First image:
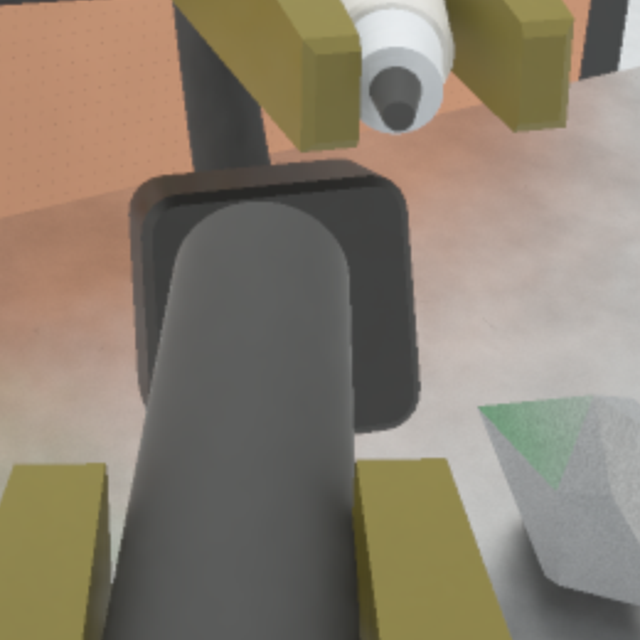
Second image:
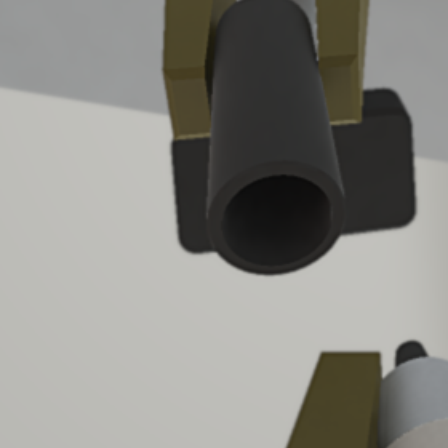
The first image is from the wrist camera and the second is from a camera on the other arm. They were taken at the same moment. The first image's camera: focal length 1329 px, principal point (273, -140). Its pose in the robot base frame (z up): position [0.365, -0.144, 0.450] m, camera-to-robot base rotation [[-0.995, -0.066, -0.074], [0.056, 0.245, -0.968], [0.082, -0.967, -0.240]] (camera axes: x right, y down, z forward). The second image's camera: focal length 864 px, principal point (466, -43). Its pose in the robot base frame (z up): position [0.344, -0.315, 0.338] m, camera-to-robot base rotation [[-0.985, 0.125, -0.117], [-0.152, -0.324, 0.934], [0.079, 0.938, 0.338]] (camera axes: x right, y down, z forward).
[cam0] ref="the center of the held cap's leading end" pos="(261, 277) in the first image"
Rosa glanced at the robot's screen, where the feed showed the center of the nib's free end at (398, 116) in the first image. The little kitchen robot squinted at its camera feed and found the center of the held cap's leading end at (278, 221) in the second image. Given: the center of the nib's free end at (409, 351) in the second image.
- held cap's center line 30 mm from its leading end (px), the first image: (237, 572)
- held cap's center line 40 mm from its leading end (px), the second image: (265, 49)
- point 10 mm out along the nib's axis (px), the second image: (392, 281)
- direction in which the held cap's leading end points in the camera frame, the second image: [0.24, 0.34, -0.91]
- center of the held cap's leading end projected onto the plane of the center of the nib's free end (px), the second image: (283, 300)
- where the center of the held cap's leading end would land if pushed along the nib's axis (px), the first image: (267, 202)

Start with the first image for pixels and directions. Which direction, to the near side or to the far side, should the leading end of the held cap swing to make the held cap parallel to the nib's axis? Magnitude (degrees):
0°

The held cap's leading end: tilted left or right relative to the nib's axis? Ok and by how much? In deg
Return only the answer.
0°

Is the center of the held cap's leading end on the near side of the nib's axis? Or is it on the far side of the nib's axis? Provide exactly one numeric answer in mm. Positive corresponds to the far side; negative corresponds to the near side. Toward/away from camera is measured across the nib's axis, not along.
8.3
